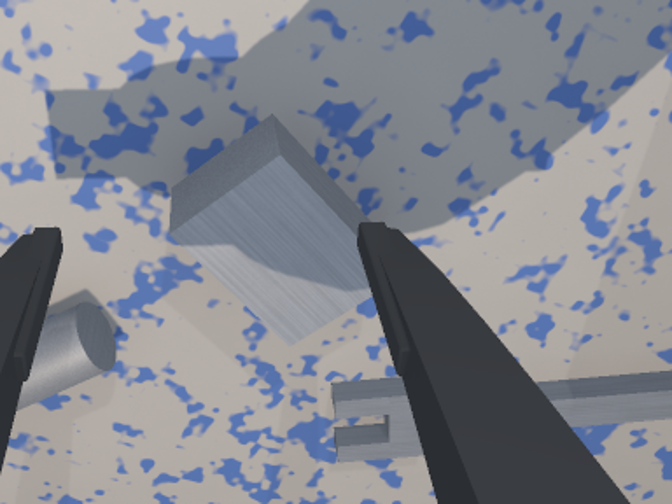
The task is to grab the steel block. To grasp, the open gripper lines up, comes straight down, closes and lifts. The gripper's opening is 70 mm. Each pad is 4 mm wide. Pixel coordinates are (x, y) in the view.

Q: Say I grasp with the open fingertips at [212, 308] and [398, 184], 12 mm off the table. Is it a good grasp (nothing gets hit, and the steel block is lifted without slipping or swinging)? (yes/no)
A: yes
